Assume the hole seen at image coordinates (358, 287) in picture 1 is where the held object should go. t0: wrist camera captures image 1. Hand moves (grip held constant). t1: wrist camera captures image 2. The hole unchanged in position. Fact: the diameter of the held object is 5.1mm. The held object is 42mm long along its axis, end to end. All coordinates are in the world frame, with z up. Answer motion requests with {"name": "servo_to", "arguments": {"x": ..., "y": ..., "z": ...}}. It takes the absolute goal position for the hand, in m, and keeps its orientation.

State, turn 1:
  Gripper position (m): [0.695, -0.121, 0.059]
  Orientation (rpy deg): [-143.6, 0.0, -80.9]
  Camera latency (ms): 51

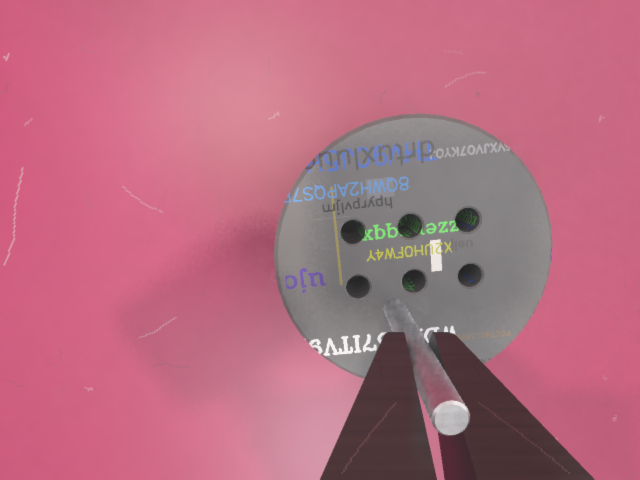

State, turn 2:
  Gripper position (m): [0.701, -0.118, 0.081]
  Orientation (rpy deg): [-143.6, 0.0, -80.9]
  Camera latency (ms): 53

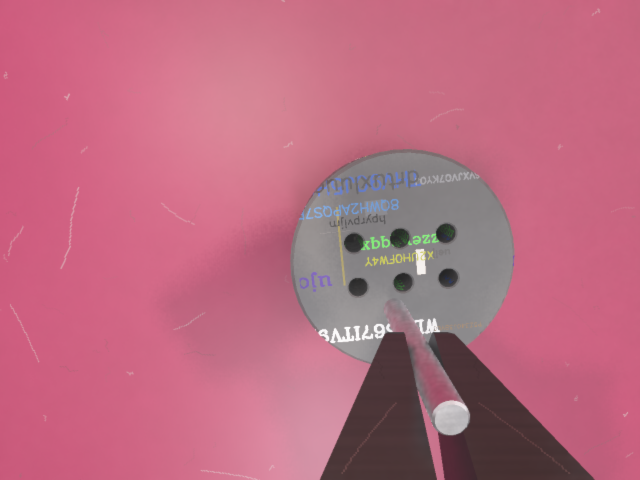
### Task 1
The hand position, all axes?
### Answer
[0.701, -0.118, 0.081]

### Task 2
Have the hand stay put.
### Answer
{"name": "servo_to", "arguments": {"x": 0.701, "y": -0.118, "z": 0.081}}
